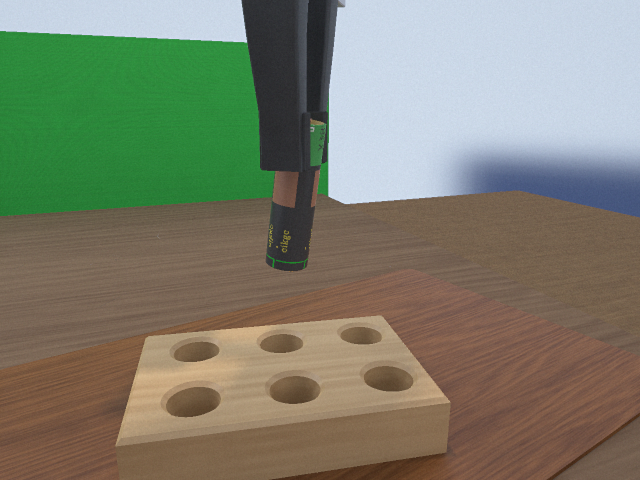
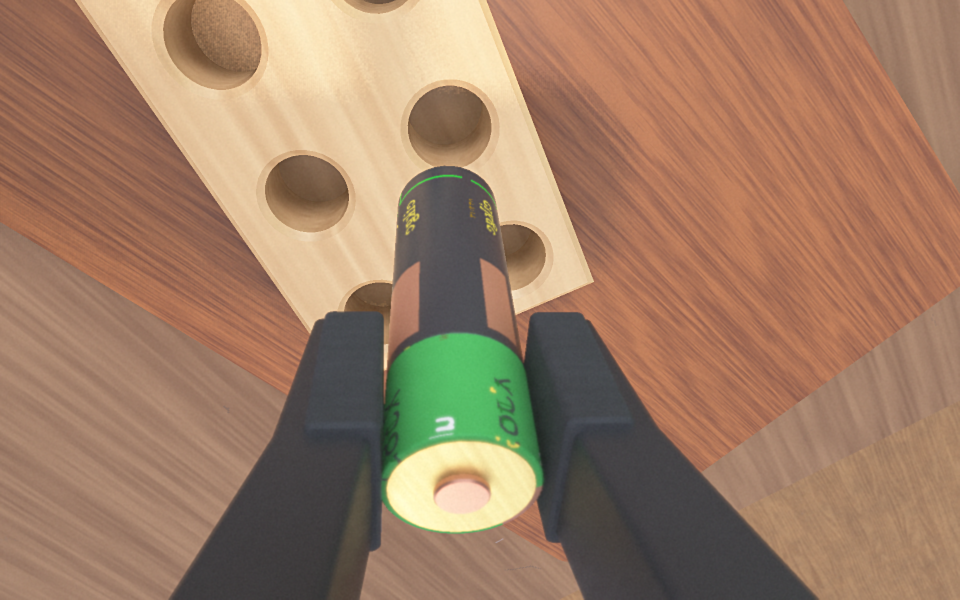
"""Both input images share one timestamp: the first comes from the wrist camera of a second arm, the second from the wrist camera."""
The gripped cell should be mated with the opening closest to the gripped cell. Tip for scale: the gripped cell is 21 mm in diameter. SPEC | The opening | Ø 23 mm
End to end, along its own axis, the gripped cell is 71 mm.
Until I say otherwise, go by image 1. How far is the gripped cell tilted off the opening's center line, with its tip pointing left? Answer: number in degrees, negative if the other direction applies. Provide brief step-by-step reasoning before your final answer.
Tip at (286, 263)
30 mm back along its center line: (293, 205)
If it were straight, that would be at (285, 203)
The difference has a component of 7.8 px right
At about 2.09 px/mm, that's 7.8 / 2.09 = 3.7 mm
Its tail end leans asin(3.7 / 30) = 7° that way, so its tip points left
=> 7
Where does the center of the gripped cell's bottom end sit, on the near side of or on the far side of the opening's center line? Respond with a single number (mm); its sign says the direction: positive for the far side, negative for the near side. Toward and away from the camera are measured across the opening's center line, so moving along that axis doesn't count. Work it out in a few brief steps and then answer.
Image 1: tip at (286, 263), opening at (281, 340)
Image 2: tip at (447, 209), opening at (450, 130)
Let g be the gap along the axis, d the offset away from image 1's camera, and s the offset to the right in image 1
s ≈ 3.2 mm
In image 1 it looks 37.8 mm out along the axis: 0.89 g + 0.46 d = 37.8
In image 2 it looks -5.0 mm across the axis (right is positive): 1.0 d + 0.04 s = -5.0
Solving: g = 45.1 mm, d = -5.1 mm
=> -5.1
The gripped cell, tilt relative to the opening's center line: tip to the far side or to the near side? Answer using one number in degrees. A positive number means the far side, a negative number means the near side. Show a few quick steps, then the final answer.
If it were straight, the gripped cell would be seen about 72° from end-on
It's seen about 67° from end-on
Its tail end leans 72 - 67 = 5° to the near side, so its tip points to the far side
=> 5
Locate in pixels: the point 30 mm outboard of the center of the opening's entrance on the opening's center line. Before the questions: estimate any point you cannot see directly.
(280, 287)
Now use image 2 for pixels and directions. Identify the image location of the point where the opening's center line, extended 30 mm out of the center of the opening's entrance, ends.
(459, 166)
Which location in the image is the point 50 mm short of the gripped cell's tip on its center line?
(456, 377)
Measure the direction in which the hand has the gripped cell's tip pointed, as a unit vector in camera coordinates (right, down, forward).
[-0.07, -0.62, 0.78]
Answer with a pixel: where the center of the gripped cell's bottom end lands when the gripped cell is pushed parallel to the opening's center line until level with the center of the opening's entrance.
(436, 147)
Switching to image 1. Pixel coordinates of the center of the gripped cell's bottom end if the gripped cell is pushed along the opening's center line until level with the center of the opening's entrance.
(287, 344)
